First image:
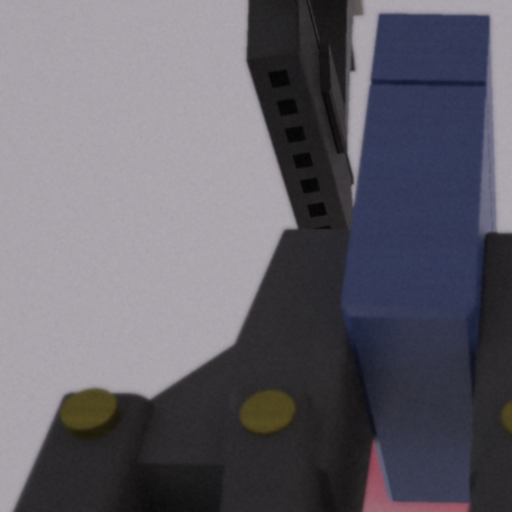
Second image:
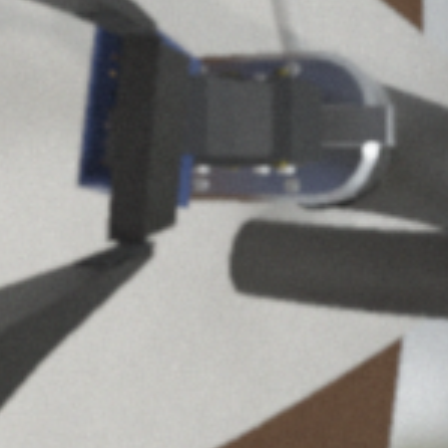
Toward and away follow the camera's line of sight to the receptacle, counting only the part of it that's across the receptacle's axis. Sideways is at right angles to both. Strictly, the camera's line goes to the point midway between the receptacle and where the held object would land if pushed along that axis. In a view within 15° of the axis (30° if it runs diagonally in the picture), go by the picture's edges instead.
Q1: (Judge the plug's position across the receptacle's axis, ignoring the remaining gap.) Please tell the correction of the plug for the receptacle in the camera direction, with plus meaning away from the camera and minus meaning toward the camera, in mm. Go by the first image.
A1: -14.5 mm
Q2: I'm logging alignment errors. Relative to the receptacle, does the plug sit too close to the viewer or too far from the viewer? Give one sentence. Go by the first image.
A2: It sits too far from the viewer.
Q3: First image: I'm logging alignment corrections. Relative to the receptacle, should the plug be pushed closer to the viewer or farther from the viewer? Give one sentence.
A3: It should be pushed closer to the viewer.
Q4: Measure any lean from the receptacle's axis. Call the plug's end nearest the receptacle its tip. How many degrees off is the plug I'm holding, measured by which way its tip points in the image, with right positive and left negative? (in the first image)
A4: 7°
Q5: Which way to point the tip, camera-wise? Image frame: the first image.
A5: Away from the camera.
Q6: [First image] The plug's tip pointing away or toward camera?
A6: toward
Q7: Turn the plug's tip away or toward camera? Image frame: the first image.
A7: away
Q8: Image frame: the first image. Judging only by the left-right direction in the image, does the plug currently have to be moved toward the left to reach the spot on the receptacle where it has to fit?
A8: No
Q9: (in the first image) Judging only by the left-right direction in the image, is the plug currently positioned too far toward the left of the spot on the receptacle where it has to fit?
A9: Yes
